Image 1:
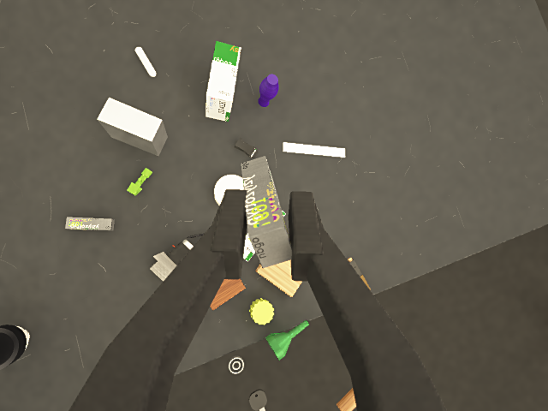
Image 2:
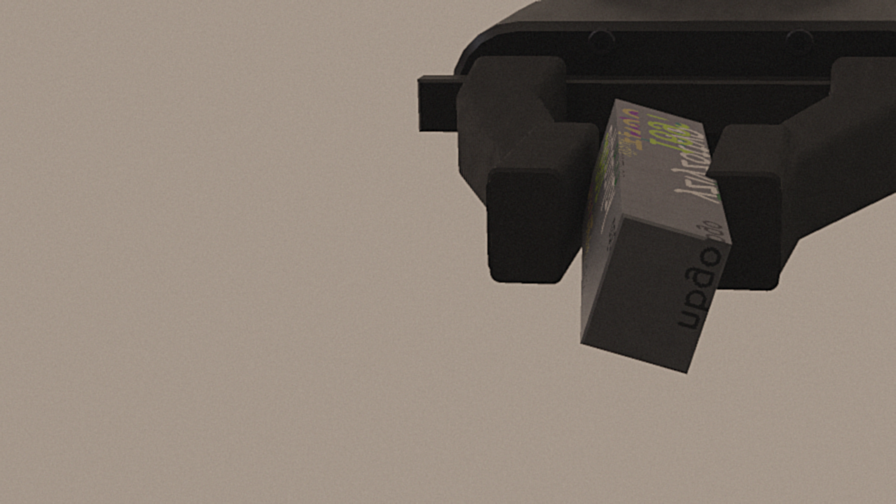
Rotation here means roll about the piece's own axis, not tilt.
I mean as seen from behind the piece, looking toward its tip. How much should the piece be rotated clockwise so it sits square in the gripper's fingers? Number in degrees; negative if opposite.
18

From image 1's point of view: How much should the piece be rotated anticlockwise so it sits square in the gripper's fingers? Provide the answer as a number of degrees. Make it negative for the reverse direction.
-18

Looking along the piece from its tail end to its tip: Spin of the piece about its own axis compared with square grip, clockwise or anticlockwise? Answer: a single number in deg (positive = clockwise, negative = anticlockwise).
-18

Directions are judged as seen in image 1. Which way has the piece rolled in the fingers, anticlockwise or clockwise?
anticlockwise
